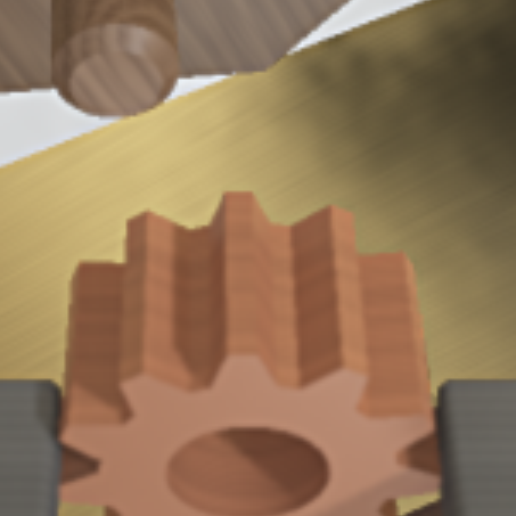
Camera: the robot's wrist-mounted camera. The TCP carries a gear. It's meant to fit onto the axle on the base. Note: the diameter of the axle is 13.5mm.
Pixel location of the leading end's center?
(243, 312)

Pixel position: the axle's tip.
(115, 85)

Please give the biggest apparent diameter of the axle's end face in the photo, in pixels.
92

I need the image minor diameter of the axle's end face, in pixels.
67

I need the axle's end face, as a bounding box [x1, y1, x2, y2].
[69, 51, 161, 117]

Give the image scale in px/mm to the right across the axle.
9.6

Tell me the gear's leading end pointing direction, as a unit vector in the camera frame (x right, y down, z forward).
[0.00, -0.67, 0.75]

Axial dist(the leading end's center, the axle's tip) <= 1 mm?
no

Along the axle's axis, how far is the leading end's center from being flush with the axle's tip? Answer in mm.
29 mm

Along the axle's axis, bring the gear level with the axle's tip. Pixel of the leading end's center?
(220, 95)

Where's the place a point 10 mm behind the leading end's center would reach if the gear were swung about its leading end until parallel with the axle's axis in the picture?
(253, 402)

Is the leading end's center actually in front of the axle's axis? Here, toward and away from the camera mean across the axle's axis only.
no

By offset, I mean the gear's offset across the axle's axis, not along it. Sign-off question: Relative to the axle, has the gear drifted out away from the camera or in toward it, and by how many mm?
Out away from the camera, 3 mm

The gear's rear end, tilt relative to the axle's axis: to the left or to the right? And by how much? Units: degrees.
4° left
